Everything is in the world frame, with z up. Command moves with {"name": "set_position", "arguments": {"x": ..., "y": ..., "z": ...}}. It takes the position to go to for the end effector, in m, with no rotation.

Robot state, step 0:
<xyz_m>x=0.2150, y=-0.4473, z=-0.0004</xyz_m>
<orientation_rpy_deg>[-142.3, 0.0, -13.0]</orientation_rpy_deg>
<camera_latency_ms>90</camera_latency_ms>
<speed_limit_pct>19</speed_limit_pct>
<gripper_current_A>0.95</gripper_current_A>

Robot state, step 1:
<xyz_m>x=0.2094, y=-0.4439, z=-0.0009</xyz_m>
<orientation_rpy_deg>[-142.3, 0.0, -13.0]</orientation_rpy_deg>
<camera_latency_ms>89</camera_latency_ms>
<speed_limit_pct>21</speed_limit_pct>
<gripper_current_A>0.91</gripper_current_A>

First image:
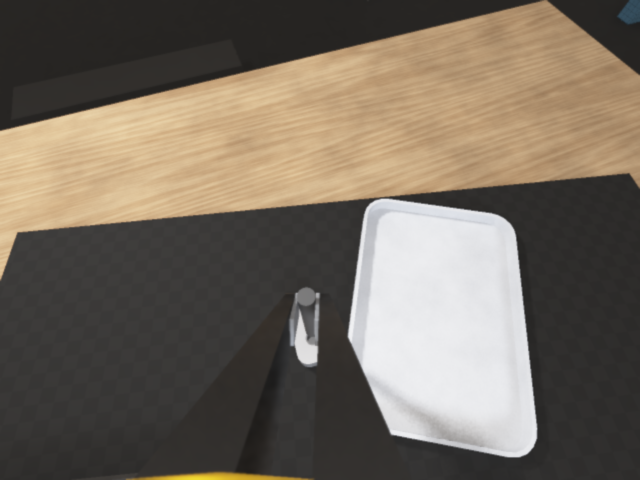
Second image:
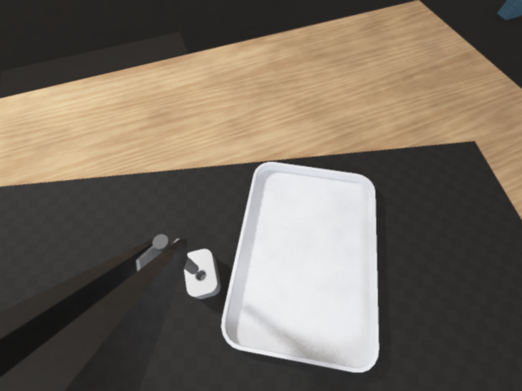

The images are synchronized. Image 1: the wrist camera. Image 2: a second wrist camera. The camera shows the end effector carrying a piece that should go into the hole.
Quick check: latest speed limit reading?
21%
